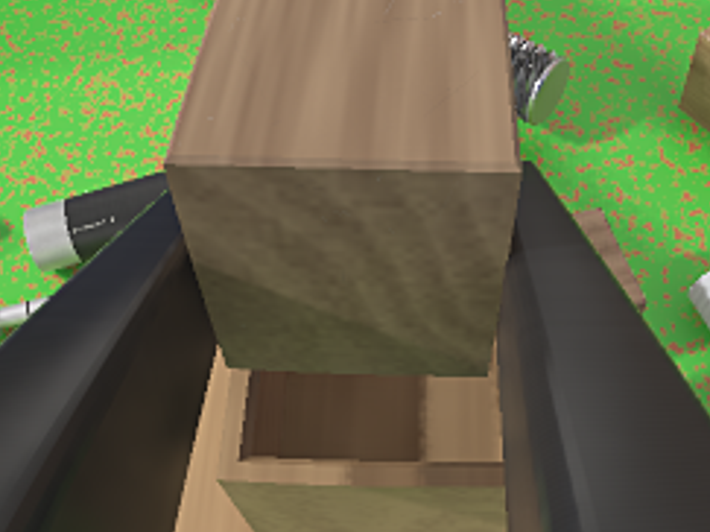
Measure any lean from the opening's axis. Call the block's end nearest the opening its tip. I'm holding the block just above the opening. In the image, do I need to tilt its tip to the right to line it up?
Yes
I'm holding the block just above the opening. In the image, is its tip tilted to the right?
No
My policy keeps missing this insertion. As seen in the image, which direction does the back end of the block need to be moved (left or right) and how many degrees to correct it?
Left, 3 degrees
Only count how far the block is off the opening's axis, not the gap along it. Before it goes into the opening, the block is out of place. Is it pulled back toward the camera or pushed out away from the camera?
Pushed out
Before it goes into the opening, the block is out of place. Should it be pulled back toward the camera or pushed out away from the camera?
Pulled back
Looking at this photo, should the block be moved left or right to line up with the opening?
It should be moved right.
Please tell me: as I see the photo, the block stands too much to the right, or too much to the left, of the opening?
Too much to the left
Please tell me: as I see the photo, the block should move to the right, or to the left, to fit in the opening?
To the right
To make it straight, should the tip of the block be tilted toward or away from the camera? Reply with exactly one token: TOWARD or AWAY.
AWAY
